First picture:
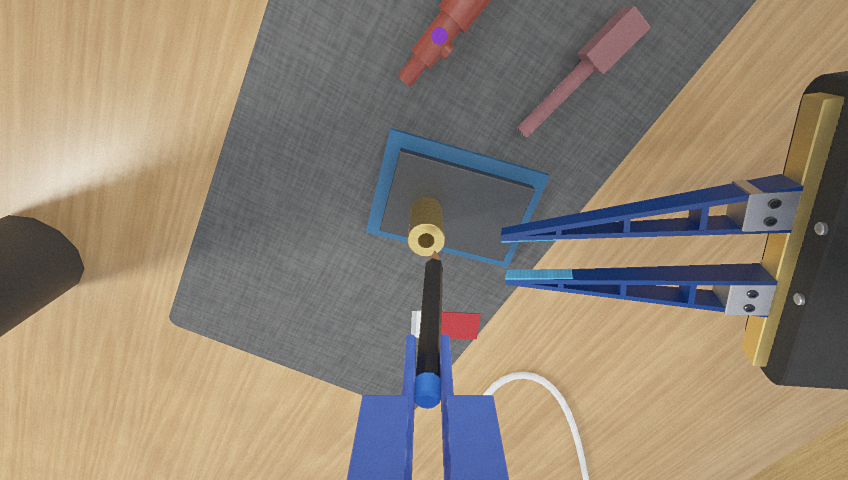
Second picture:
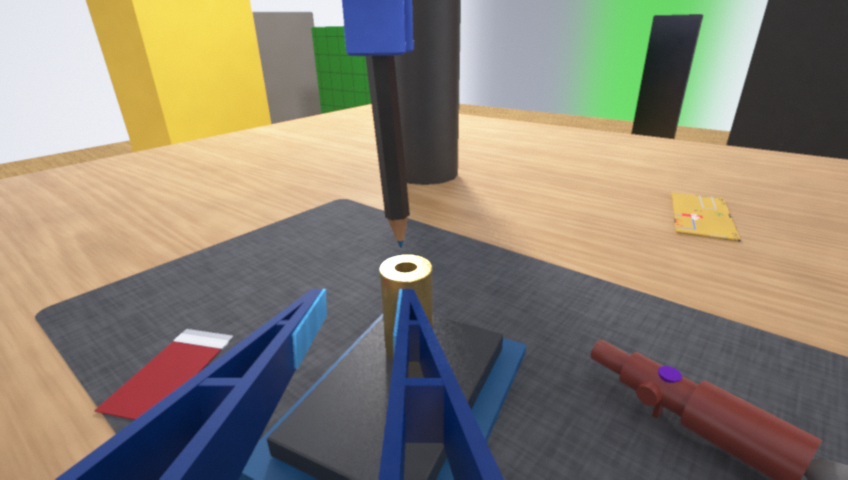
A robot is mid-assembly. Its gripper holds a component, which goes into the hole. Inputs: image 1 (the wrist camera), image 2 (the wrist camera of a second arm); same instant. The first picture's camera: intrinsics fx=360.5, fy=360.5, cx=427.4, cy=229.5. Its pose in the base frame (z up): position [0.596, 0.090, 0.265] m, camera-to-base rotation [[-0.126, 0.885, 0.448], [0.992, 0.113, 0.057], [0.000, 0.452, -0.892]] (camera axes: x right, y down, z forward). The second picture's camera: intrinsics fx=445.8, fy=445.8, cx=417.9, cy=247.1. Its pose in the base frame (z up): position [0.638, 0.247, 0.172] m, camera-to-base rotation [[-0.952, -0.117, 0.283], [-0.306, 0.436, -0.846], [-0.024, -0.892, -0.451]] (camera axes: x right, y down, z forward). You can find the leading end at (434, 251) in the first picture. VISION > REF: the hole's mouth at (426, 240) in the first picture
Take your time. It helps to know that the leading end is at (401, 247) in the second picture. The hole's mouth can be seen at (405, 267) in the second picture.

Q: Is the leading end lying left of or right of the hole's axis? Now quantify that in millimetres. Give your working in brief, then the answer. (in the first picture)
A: Leading end at (434, 251), hole at (426, 240)
Gap along the axis ≈ 11.3 mm
Pushed straight in, it lands at (434, 241)
Its miss has a component of 8.4 px right
Scale that way ≈ 1.76 px/mm
Offset = 8.4 / 1.76 = 4.8 mm
=> 4.8 mm right
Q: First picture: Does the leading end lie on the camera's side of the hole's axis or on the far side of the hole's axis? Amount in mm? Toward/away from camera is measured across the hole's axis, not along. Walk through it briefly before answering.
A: The first picture: leading end at (434, 251), hole at (426, 240)
The second picture: leading end at (401, 247), hole at (405, 267)
Let g be the gap along the axis, d the offset away from the first picture's camera, and s the offset to the right in the first picture
s ≈ 4.8 mm
In the first picture it looks 5.7 mm out along the axis: 0.48 g + 0.88 d - 0.02 s = 5.7
In the second picture it looks 7.6 mm out along the axis: 0.87 g + 0.1 d - 0.48 s = 7.6
Solving: g = 11.3 mm, d = 0.4 mm
=> 0.4 mm to the far side
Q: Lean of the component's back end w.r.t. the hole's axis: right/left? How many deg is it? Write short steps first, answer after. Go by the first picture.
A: Leading end at (434, 251)
50 mm back along its center line: (431, 318)
If it were straight, that would be at (437, 312)
The difference has a component of 5.8 px left
At about 2.39 px/mm, that's 5.8 / 2.39 = 2.4 mm
Its back end leans asin(2.4 / 50) = 3° that way, so its leading end points right
=> 3° left
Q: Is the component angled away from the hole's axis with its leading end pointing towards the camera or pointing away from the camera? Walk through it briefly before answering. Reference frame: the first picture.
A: Leading end at (434, 251)
50 mm back along its center line: (431, 318)
If it were straight, that would be at (437, 312)
The difference has a component of 6.7 px away from the camera
At about 1.88 px/mm, that's 6.7 / 1.88 = 3.6 mm
Its back end leans asin(3.6 / 50) = 4° that way, so its leading end points towards the camera
=> towards
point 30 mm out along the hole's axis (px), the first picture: (425, 269)
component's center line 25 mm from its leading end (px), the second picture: (393, 183)
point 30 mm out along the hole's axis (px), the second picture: (402, 196)
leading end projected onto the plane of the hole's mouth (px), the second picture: (402, 273)
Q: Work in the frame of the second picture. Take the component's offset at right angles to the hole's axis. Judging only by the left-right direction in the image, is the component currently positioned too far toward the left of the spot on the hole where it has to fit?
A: Yes
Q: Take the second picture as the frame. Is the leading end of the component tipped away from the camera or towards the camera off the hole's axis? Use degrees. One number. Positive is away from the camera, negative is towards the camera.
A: -4
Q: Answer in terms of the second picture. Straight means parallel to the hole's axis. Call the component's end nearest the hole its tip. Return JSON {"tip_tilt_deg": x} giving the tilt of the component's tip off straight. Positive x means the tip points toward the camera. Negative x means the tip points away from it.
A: {"tip_tilt_deg": 4}
